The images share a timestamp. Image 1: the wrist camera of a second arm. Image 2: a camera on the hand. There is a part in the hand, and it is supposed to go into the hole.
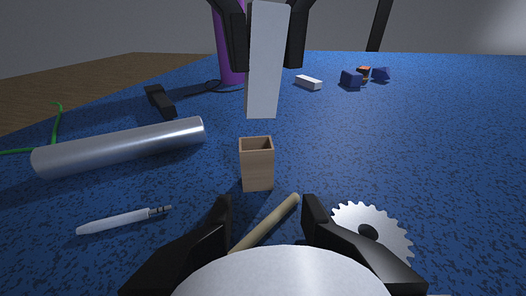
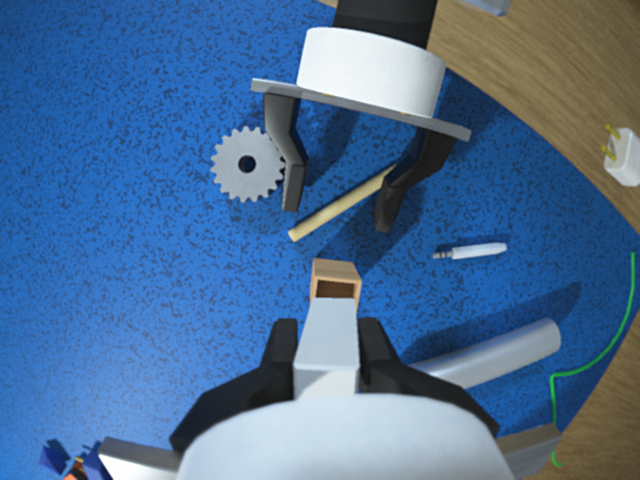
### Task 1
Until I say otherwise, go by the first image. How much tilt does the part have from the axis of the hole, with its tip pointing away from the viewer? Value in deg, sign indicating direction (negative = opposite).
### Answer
-1
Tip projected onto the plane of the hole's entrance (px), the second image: (330, 295)

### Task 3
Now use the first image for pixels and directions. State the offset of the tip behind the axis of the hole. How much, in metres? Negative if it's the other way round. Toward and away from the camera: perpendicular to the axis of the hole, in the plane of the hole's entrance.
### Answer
0.000
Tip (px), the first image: (258, 115)
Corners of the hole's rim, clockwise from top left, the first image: (241, 138), (268, 136), (271, 148), (241, 150)
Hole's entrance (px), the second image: (335, 296)
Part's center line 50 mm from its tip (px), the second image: (327, 374)
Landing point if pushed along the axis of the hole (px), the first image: (259, 143)
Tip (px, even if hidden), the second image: (333, 311)
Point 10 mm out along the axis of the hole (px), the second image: (337, 303)
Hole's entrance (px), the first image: (255, 143)
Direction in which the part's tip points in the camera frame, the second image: [0.07, -0.17, 0.98]

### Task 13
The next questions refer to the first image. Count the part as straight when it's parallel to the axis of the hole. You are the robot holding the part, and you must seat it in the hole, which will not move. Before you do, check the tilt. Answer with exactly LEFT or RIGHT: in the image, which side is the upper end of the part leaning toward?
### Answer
RIGHT

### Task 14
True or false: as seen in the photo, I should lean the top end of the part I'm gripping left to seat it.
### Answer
True
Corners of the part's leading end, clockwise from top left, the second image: (315, 299), (352, 300), (351, 323), (315, 322)
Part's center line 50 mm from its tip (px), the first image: (267, 19)

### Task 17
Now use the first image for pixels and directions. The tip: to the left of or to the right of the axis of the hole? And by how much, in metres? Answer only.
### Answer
Right, 0.003 m

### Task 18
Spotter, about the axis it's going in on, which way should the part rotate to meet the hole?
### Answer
Clockwise
